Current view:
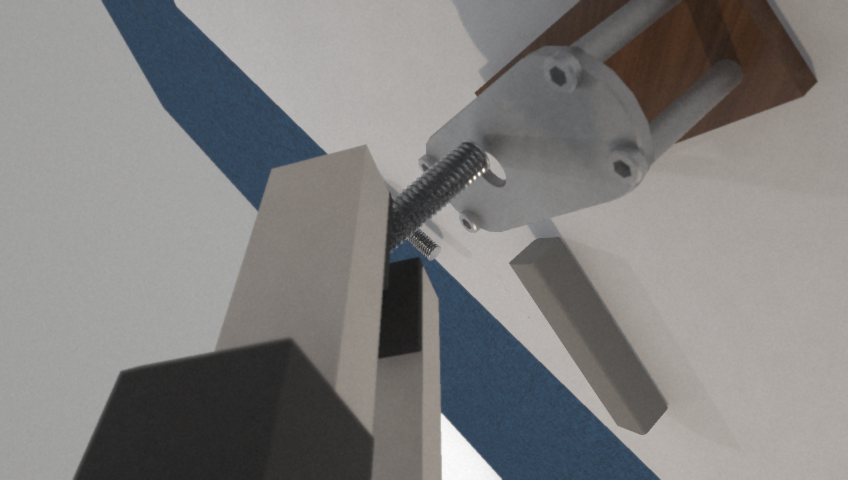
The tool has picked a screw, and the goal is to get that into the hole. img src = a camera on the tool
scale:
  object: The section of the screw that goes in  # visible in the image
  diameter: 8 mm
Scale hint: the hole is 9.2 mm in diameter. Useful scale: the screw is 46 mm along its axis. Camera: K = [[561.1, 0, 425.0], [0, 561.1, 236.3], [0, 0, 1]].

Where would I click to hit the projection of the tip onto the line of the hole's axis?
(483, 174)

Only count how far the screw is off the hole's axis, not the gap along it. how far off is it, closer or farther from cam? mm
closer, 3 mm

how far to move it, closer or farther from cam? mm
farther, 3 mm

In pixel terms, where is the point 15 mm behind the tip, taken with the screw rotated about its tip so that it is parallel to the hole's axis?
(422, 196)

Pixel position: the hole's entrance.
(489, 169)

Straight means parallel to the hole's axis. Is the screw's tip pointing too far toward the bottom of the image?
No

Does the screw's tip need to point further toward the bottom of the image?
Yes

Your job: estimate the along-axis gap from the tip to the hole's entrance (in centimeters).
0.2 cm

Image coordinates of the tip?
(476, 154)

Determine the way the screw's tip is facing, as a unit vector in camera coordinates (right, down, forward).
[0.72, -0.62, 0.31]

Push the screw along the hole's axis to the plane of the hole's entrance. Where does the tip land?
(483, 149)

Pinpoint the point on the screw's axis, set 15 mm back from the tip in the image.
(423, 199)

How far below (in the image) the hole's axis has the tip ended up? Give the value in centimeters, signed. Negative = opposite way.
-0.4

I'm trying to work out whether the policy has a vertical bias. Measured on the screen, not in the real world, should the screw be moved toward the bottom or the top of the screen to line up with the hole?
Bottom
